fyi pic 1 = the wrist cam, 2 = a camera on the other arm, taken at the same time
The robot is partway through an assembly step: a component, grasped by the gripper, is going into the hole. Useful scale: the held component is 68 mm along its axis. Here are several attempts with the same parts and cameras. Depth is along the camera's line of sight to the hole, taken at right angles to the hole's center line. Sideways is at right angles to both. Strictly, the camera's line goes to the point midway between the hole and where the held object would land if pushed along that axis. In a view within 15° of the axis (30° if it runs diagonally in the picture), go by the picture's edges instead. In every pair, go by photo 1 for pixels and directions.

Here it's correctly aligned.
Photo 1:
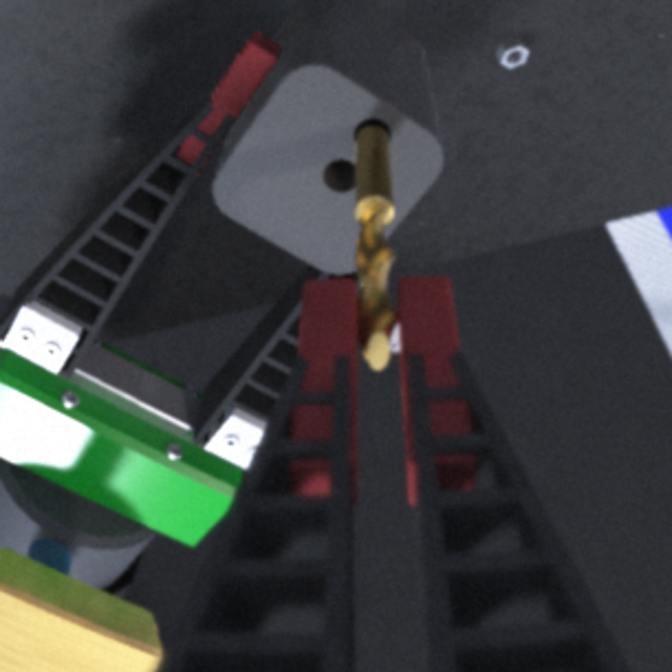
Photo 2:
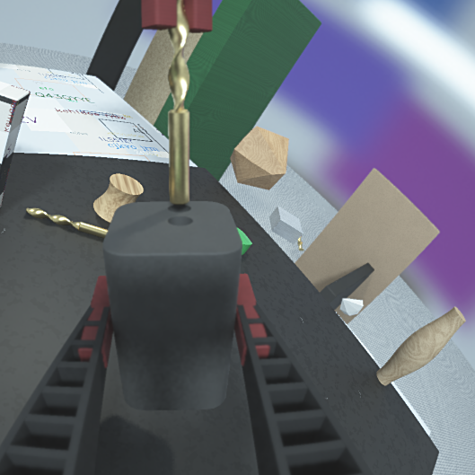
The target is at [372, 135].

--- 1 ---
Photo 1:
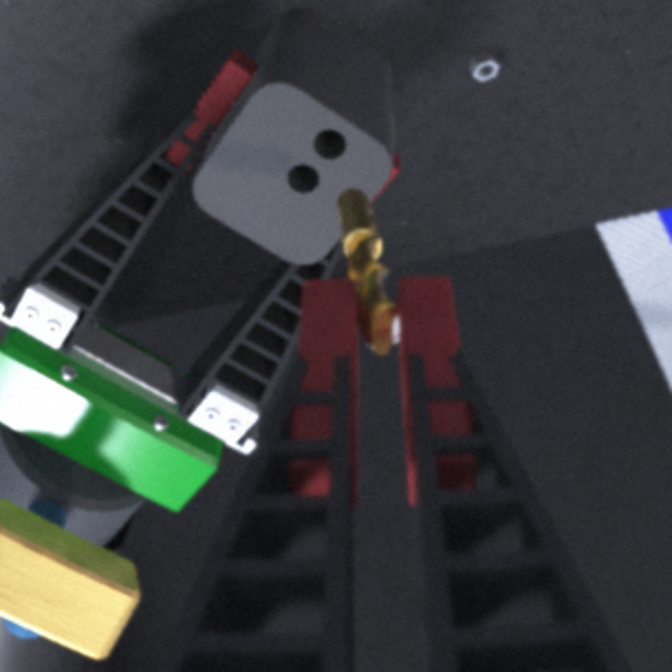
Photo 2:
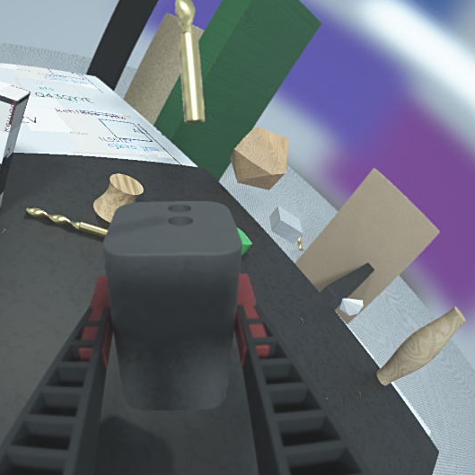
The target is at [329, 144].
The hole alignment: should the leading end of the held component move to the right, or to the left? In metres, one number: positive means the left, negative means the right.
0.006
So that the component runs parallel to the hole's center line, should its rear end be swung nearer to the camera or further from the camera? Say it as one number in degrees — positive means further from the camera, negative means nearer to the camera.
14
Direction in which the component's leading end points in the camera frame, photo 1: [-0.11, -0.33, 0.94]

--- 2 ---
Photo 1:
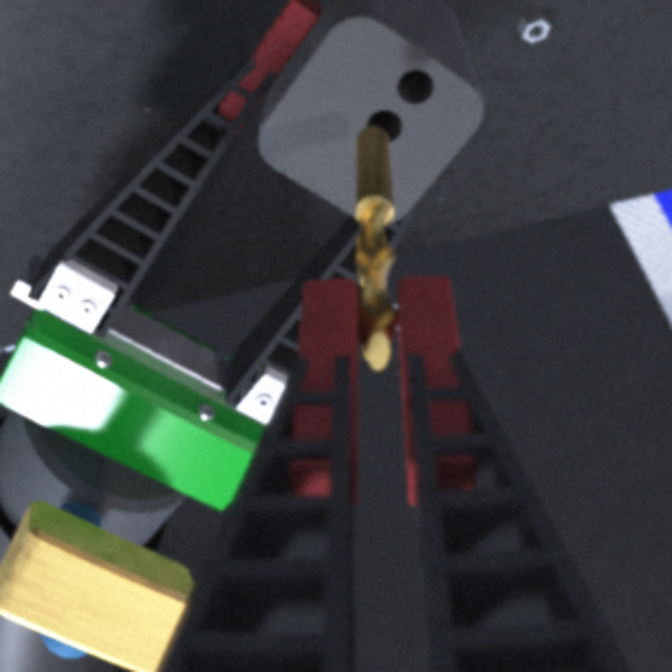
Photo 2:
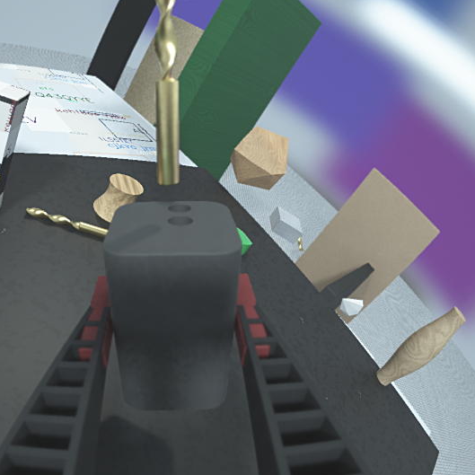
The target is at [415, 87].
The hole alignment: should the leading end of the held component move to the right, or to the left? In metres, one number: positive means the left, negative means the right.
-0.010
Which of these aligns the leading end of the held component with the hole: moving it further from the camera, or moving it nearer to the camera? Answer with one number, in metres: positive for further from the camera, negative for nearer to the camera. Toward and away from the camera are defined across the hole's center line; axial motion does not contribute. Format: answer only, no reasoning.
-0.006
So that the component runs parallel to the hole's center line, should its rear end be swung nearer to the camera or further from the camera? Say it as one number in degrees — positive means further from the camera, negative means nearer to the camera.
0
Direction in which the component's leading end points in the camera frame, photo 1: [-0.04, -0.55, 0.83]

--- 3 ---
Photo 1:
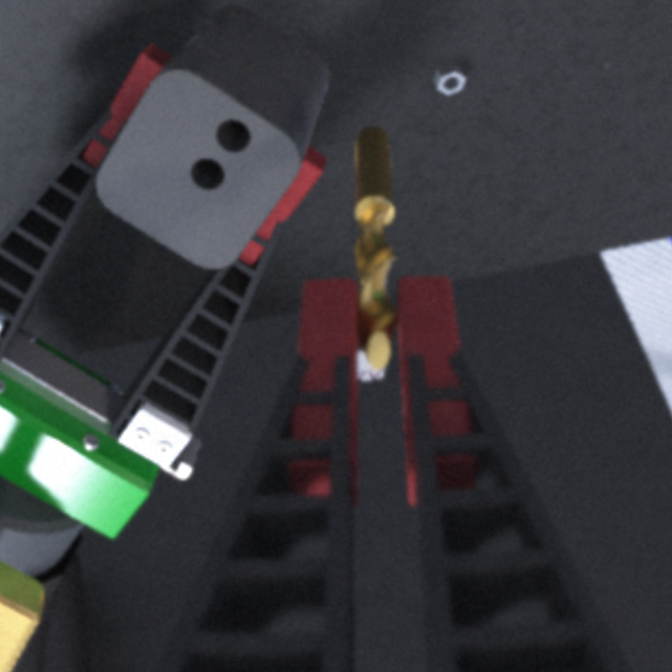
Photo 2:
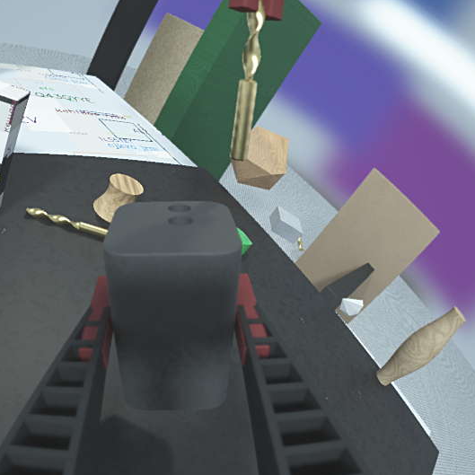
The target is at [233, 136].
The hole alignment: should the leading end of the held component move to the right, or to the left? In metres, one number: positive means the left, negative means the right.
0.028
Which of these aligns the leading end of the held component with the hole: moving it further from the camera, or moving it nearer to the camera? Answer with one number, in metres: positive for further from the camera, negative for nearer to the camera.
0.015
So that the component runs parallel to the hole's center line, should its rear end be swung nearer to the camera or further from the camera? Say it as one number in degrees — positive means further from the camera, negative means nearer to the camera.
-2
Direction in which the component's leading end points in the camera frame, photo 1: [-0.04, -0.55, 0.83]

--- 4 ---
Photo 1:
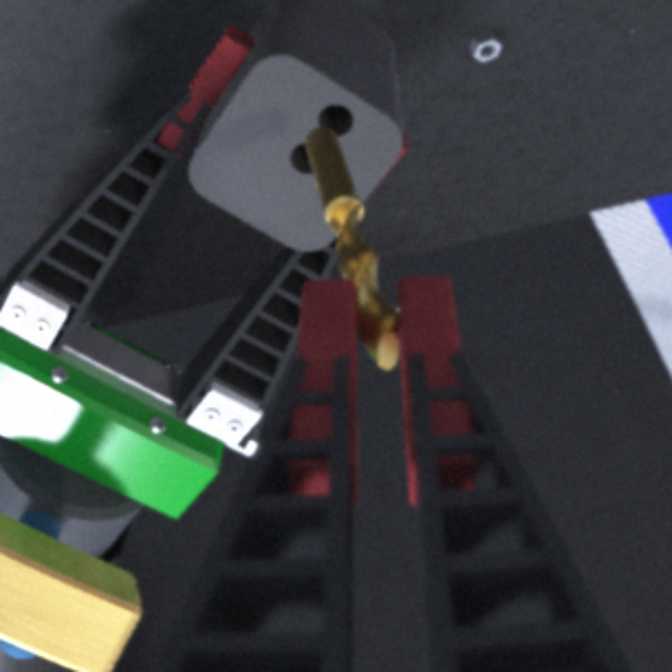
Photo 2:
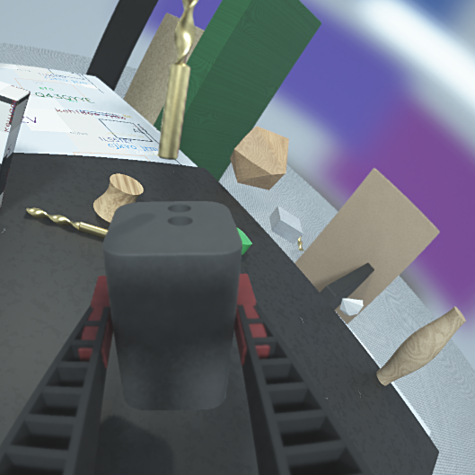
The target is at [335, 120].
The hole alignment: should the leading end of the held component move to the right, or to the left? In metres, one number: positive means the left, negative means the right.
-0.003
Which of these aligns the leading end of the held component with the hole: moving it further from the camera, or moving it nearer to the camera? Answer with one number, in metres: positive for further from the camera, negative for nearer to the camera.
0.003
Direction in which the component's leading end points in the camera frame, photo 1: [-0.21, -0.54, 0.81]

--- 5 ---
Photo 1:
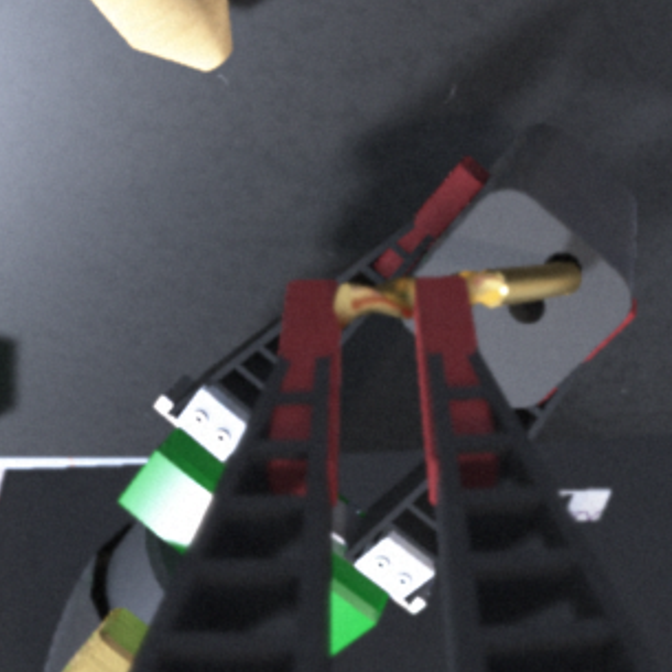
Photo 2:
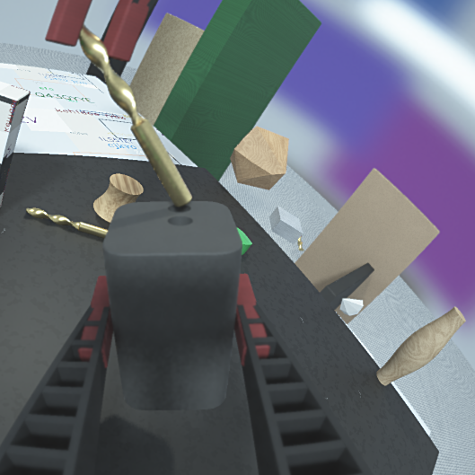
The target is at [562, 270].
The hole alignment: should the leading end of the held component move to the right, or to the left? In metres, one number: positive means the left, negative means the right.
0.002
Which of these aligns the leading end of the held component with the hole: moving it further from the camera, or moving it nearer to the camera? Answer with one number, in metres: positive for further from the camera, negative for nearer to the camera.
-0.001
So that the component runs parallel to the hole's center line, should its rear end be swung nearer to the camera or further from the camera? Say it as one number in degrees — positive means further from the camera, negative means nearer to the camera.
12
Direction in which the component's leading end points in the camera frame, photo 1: [0.60, -0.06, 0.80]
